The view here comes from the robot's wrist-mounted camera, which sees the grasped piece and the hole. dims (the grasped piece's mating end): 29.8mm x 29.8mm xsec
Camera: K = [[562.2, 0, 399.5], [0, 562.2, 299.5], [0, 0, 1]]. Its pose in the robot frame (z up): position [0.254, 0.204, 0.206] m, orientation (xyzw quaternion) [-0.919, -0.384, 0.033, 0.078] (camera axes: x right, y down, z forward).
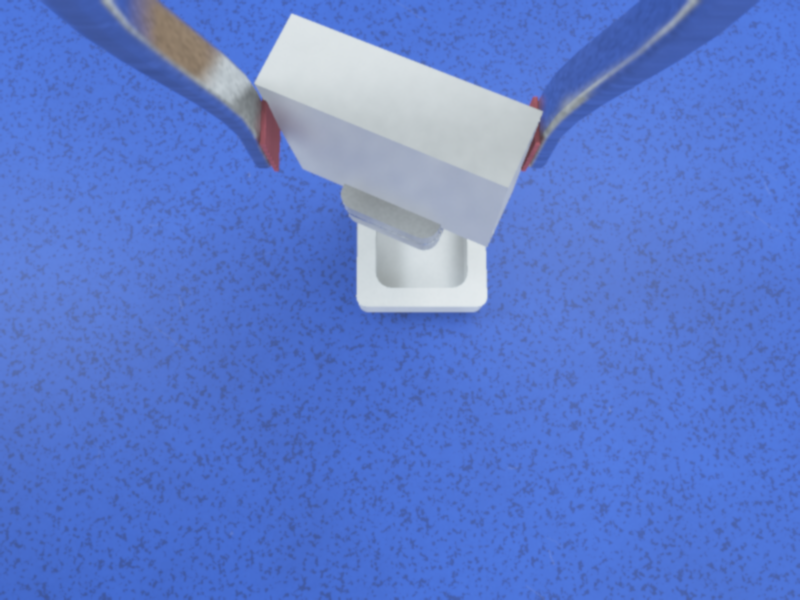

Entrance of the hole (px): (421,243)
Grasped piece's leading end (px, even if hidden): (407,194)
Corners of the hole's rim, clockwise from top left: (376,199), (466,199), (468,288), (375,288)
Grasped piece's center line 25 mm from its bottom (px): (403,160)
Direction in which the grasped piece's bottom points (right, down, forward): [0.06, 0.17, 0.98]
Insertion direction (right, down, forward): [0.00, 0.17, 0.99]
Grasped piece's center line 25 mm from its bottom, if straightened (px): (409,160)
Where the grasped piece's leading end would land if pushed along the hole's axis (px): (406,222)

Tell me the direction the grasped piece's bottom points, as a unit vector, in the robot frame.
[0.04, 0.04, -1.00]

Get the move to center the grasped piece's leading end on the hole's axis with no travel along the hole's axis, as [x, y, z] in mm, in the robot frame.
[9.1, -1.7, 0.0]

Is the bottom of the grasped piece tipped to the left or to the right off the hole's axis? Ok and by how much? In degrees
Right, 3°

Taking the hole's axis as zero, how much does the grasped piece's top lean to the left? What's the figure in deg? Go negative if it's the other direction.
3

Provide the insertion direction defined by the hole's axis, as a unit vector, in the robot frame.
[0.00, 0.00, -1.00]

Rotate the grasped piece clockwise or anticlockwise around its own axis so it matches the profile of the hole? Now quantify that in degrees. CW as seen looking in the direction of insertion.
Anticlockwise, 25°

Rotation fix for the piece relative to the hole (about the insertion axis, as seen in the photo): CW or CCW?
CCW

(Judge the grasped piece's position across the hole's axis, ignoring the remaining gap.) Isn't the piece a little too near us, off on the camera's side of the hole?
No

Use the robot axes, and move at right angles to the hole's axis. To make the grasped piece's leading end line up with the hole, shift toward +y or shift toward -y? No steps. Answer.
-y

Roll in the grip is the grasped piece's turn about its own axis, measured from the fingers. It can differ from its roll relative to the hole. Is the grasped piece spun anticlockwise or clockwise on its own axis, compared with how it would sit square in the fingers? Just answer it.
Clockwise
